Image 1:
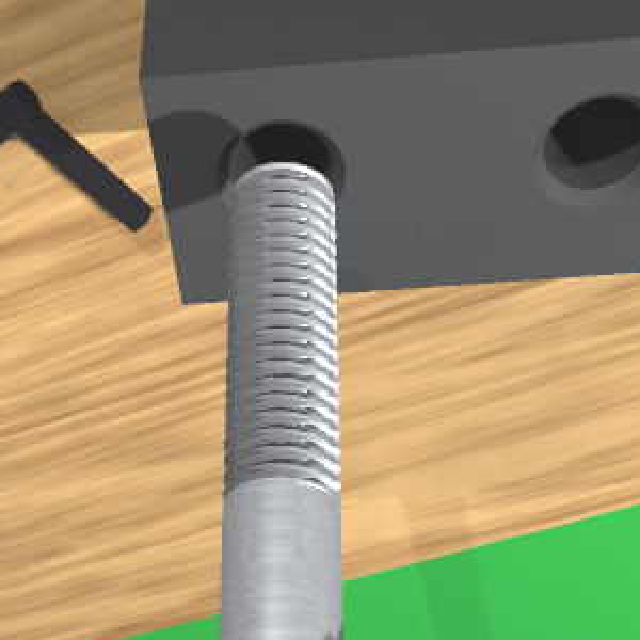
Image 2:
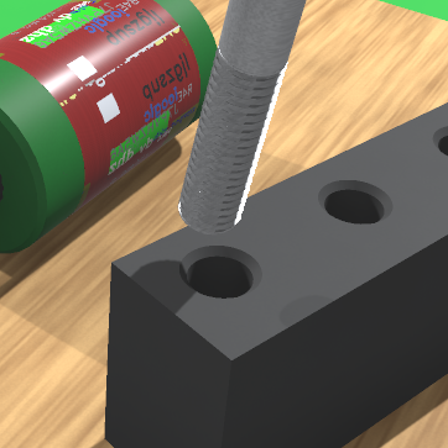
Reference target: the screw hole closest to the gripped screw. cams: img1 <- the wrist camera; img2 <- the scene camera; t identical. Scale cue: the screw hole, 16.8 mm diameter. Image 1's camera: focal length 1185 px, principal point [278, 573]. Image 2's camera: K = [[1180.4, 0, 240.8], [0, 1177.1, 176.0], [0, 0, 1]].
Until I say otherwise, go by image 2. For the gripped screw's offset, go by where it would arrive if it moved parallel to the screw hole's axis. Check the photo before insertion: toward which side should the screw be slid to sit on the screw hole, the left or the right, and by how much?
The right, 4.4 mm

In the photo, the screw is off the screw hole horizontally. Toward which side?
The left side

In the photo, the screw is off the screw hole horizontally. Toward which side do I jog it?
The right side

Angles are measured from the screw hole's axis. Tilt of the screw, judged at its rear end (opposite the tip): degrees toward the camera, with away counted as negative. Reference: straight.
9°

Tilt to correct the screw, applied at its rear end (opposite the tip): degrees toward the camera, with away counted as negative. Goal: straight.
-9°

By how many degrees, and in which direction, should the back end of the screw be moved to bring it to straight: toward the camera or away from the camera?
9°, away from the camera

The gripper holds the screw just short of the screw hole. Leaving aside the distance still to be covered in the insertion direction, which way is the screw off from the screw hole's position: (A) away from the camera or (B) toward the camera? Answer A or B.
A

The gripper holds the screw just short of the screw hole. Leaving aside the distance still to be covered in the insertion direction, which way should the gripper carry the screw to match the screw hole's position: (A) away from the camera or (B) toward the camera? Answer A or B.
B

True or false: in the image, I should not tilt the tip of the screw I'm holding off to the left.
True

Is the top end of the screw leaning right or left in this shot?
Right.
